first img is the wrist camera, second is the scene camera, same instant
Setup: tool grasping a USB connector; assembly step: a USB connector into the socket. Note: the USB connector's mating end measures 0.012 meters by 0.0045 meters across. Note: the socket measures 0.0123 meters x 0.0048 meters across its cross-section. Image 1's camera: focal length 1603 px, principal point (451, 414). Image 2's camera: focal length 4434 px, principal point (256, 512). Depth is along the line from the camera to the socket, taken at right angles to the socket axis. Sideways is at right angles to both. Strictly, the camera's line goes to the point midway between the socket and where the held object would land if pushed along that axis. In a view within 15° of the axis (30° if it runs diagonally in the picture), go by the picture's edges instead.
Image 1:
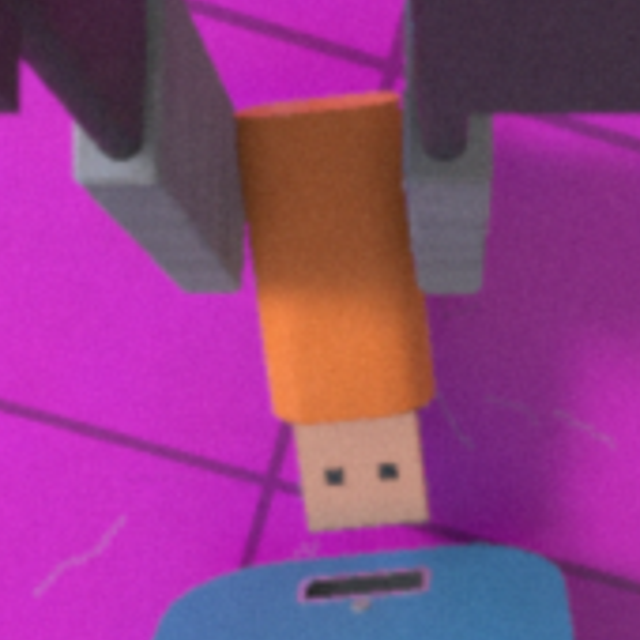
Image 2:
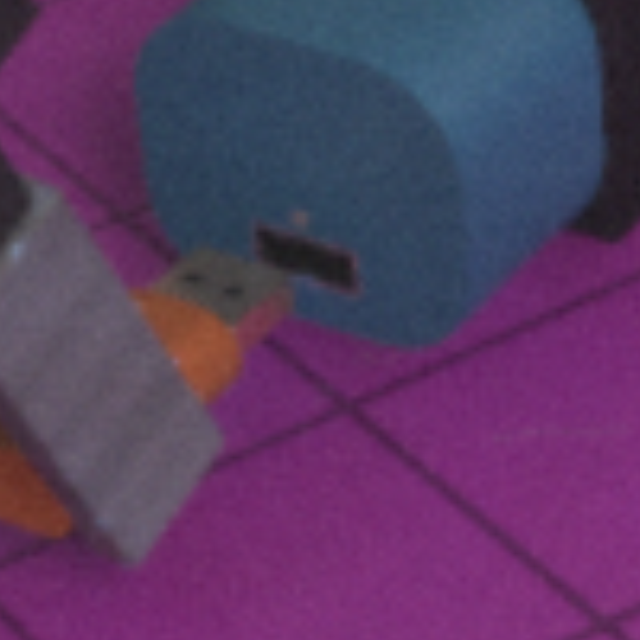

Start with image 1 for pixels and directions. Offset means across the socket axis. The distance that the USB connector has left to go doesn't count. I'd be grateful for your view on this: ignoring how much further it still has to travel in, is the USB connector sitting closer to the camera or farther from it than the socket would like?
closer
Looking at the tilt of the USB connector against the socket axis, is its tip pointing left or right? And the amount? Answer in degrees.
0 degrees
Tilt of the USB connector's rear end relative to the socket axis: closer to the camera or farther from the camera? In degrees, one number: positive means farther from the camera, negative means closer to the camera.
0
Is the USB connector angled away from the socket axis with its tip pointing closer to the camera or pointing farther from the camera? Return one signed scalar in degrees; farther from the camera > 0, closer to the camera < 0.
0
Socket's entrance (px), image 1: (364, 585)
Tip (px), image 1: (369, 519)
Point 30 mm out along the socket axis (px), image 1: (327, 305)
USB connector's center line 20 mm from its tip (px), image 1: (344, 327)
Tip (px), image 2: (247, 275)
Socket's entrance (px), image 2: (306, 259)
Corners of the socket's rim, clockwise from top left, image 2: (256, 225), (352, 255), (355, 292), (260, 262)
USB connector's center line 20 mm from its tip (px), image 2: (136, 374)
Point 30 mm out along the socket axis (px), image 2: (142, 408)
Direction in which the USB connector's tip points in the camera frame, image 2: [0.56, -0.54, 0.62]
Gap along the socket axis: 8.3 mm
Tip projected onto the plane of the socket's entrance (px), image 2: (291, 235)
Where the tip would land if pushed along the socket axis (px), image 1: (379, 594)
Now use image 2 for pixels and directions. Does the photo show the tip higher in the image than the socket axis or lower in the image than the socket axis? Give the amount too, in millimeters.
2.9 mm higher
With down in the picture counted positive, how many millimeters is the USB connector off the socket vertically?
-2.9 mm
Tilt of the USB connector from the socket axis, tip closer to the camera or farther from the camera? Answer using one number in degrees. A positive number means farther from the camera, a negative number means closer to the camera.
0
